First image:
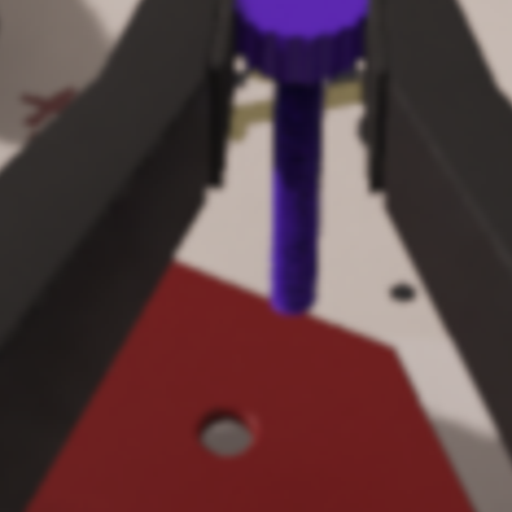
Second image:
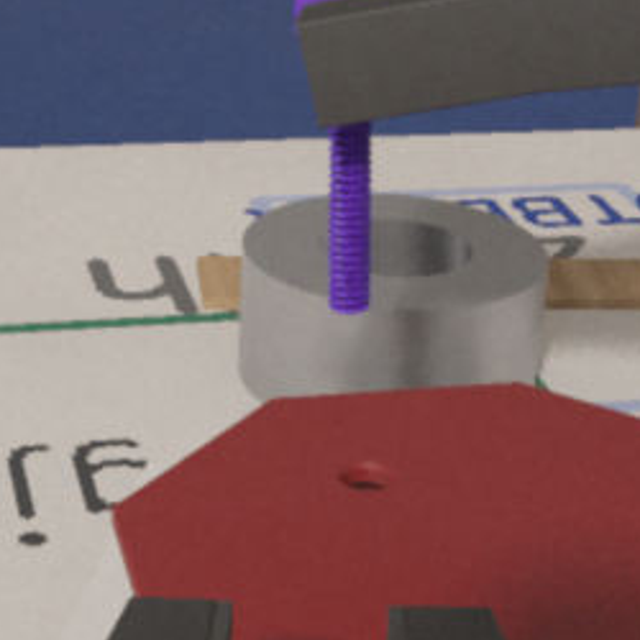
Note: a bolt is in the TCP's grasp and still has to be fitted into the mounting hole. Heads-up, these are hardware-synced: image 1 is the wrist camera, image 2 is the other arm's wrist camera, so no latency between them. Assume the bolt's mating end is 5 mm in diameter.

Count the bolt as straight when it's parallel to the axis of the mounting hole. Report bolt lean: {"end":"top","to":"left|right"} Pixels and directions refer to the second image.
{"end":"top","to":"left"}
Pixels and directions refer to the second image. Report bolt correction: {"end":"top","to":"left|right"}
{"end":"top","to":"right"}
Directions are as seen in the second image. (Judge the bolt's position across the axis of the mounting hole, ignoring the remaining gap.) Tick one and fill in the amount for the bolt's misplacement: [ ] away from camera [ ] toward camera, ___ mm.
Away from camera, 7 mm
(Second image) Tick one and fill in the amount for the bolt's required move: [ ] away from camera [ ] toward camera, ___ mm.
Toward camera, 7 mm
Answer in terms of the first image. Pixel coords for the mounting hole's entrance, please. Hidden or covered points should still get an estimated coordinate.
[227, 430]
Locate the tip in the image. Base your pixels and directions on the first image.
[293, 299]
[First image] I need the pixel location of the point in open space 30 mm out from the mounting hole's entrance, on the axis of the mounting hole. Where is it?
[224, 244]
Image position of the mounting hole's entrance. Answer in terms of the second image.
[366, 476]
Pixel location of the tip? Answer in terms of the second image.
[349, 306]
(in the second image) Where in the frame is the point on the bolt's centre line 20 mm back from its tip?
[350, 141]
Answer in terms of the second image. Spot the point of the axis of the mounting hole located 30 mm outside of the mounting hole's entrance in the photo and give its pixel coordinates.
[384, 236]
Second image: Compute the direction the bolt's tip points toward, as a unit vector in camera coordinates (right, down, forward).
[0.00, 0.89, 0.45]
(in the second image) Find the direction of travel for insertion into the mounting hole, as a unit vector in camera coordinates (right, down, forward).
[-0.06, 0.89, 0.45]
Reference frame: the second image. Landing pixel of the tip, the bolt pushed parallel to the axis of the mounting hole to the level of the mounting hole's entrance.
[340, 446]
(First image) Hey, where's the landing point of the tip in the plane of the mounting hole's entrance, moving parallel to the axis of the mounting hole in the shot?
[290, 407]
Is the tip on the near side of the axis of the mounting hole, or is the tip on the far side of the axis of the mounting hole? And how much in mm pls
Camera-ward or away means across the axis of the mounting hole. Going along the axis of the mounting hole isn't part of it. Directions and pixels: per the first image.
Far side, 3 mm
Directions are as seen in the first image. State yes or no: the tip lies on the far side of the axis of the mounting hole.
Yes
